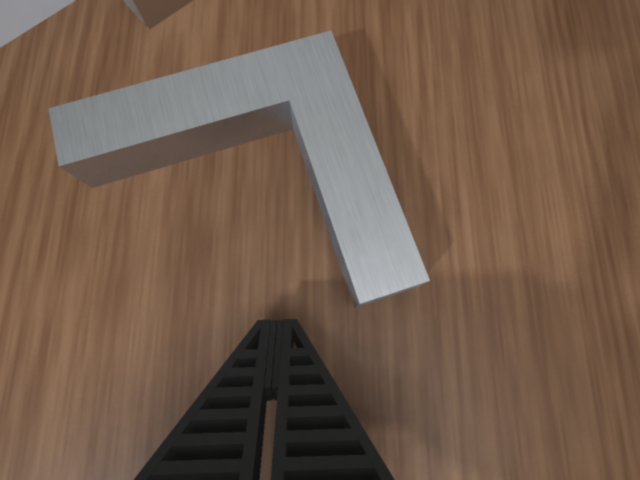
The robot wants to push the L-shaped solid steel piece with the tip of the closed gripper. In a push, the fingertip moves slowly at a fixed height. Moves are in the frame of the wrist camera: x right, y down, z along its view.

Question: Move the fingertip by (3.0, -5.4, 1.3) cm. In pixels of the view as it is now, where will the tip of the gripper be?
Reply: (359, 178)

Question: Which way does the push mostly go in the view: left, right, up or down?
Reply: up

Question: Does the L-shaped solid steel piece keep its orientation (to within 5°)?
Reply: No

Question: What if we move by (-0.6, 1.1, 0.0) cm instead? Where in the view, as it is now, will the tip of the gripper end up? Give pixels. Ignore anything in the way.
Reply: (260, 357)

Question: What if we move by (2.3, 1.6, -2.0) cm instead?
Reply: (349, 397)

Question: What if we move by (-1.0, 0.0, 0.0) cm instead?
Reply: (249, 327)

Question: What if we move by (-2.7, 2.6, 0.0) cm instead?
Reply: (202, 400)
